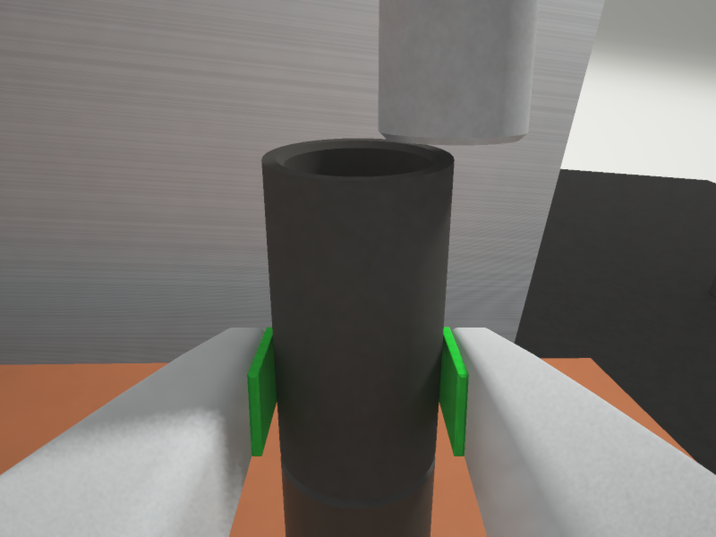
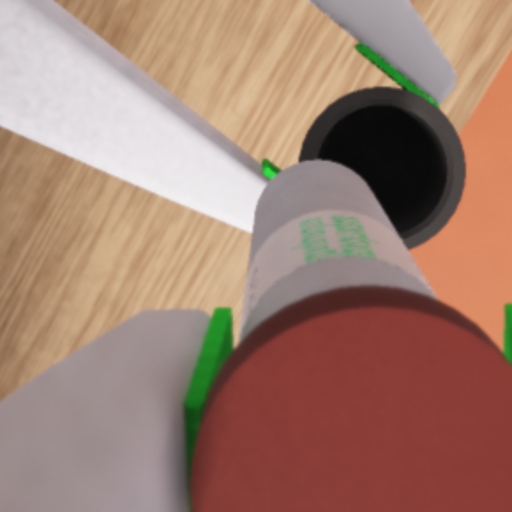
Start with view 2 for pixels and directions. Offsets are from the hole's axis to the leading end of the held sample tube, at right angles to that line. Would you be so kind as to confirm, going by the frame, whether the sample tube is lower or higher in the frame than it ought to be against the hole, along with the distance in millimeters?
Lower, 8.1 mm
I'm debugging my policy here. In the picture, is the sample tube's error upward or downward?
Downward
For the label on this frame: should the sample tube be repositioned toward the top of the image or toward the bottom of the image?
Top
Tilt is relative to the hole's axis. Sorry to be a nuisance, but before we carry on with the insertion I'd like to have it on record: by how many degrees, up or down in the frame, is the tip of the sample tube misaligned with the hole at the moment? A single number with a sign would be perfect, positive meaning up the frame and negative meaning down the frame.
+3°
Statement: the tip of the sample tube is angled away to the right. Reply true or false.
false
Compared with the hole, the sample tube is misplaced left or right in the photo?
Left
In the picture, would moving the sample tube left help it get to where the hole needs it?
No
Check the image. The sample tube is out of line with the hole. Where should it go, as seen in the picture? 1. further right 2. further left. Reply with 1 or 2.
1
